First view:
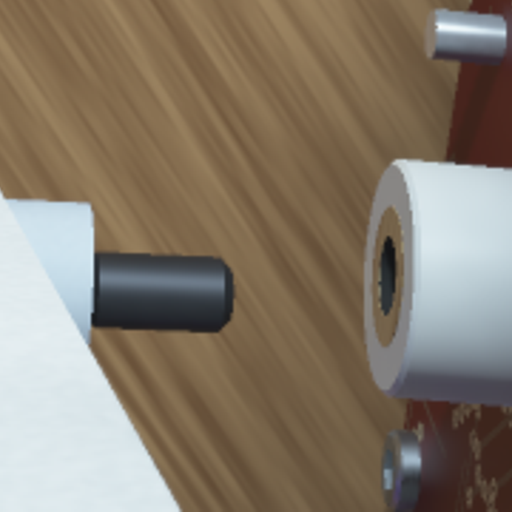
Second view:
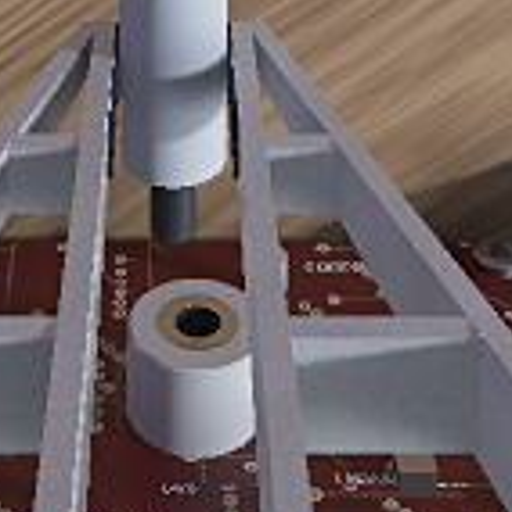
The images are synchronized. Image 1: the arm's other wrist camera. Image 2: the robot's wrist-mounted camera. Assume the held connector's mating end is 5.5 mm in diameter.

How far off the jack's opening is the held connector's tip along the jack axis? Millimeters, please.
11 mm
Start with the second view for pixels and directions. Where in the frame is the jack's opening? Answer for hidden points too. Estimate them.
(197, 322)
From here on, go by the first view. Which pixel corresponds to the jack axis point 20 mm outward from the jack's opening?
(122, 253)
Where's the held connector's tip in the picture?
(229, 295)
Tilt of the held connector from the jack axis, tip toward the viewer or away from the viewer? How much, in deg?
away, 0.7°
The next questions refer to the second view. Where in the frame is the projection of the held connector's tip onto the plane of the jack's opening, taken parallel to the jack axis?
(170, 314)
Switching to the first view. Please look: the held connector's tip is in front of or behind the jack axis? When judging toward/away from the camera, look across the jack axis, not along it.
behind
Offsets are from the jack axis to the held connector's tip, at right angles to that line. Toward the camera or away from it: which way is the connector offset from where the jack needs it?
Away
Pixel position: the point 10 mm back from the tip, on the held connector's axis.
(97, 289)
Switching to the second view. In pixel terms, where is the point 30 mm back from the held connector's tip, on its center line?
(173, 12)
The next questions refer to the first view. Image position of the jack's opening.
(387, 275)
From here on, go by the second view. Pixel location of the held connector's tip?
(173, 234)
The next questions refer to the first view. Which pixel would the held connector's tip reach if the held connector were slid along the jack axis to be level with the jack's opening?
(378, 307)
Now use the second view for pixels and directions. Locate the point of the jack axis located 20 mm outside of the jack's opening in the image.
(202, 178)
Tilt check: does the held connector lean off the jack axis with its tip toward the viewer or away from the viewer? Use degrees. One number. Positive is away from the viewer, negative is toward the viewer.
1.6
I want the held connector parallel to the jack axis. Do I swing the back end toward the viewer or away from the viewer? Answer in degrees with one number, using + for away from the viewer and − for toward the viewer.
1.6
